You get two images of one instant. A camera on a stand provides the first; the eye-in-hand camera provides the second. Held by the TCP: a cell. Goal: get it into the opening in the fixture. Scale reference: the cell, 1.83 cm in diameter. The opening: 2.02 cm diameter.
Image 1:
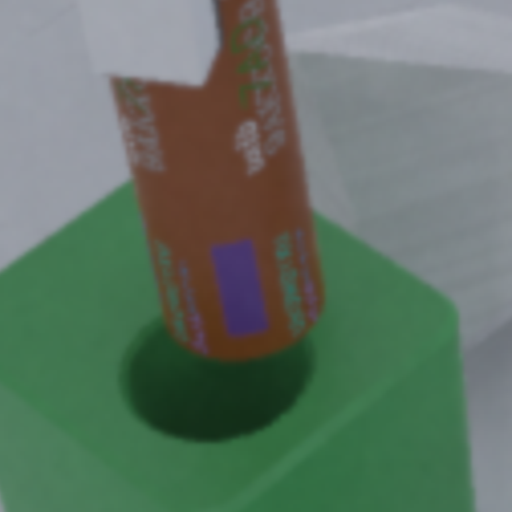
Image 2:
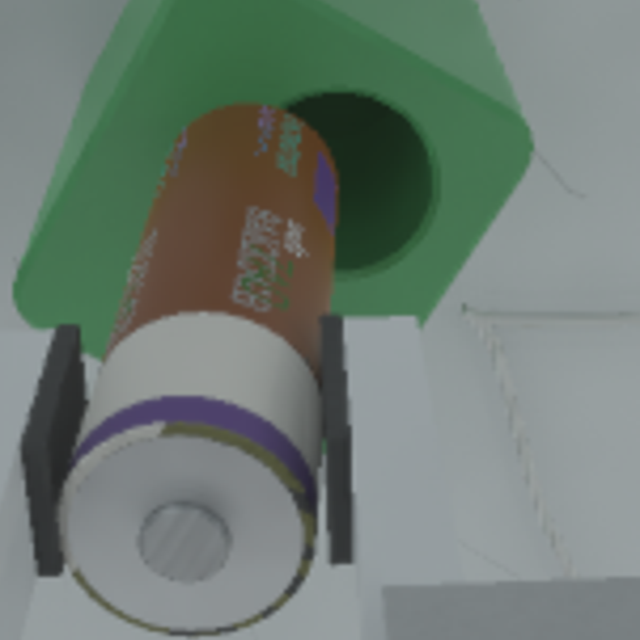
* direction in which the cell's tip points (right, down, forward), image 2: [0.03, -0.50, 0.87]
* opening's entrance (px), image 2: (338, 187)
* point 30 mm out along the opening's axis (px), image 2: (348, 305)
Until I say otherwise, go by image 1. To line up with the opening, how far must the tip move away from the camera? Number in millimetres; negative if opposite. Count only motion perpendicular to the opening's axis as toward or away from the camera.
-8
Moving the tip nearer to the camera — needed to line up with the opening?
yes
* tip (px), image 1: (245, 304)
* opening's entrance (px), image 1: (217, 367)
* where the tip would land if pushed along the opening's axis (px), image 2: (250, 183)
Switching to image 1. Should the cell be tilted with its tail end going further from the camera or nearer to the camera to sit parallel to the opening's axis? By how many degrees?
3° nearer
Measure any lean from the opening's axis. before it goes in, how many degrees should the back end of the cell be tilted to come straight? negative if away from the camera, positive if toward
+3°
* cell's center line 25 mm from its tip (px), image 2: (231, 288)
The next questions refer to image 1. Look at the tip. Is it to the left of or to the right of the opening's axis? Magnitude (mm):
4 mm right
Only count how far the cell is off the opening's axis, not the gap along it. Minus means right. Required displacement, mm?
4 mm
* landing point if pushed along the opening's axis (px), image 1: (245, 308)
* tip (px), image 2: (250, 185)
